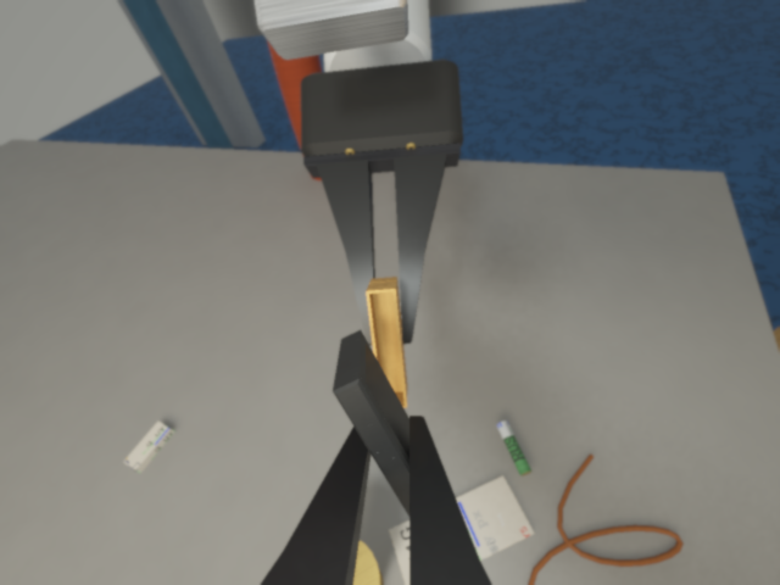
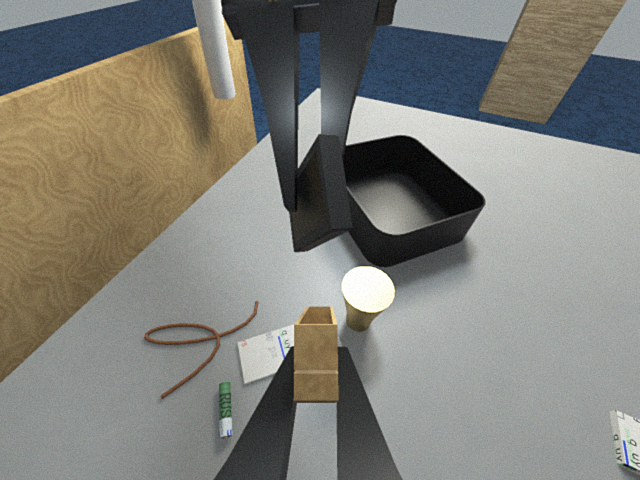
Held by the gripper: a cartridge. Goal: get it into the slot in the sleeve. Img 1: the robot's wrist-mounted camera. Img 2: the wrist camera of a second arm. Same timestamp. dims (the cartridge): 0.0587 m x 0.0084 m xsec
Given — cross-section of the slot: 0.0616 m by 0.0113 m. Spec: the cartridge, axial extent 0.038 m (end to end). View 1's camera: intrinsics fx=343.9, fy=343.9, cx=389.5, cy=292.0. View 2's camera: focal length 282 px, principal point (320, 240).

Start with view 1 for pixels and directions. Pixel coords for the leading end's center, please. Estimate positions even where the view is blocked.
(384, 392)
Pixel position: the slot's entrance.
(387, 352)
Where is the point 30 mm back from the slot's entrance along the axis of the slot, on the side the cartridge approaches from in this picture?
(383, 386)
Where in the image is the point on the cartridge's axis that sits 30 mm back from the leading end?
(389, 443)
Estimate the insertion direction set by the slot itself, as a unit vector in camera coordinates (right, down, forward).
[0.05, -0.29, 0.96]
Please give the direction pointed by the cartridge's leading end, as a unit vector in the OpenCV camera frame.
[-0.07, -0.28, 0.96]
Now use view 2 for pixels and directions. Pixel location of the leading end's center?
(317, 243)
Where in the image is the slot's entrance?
(318, 313)
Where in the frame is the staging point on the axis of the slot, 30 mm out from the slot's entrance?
(317, 244)
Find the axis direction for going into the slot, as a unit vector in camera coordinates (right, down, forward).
[0.01, 0.99, -0.14]
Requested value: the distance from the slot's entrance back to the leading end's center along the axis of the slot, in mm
30.8 mm
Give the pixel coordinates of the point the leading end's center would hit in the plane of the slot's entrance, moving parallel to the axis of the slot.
(317, 312)
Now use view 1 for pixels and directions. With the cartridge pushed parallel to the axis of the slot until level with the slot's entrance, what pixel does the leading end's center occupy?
(388, 357)
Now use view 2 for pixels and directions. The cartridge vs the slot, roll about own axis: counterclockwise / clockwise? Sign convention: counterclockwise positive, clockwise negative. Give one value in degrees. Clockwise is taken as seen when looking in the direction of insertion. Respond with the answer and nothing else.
20
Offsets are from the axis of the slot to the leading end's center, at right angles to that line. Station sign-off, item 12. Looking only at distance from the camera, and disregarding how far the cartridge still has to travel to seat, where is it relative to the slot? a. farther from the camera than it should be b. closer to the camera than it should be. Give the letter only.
a
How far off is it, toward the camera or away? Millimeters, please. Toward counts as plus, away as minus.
-2.6 mm
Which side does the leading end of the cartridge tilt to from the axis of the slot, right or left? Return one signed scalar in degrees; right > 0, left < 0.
7
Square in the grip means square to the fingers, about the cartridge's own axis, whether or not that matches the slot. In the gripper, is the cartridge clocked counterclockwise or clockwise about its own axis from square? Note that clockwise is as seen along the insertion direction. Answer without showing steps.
Counterclockwise
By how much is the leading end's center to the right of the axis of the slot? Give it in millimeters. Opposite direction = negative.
-0.1
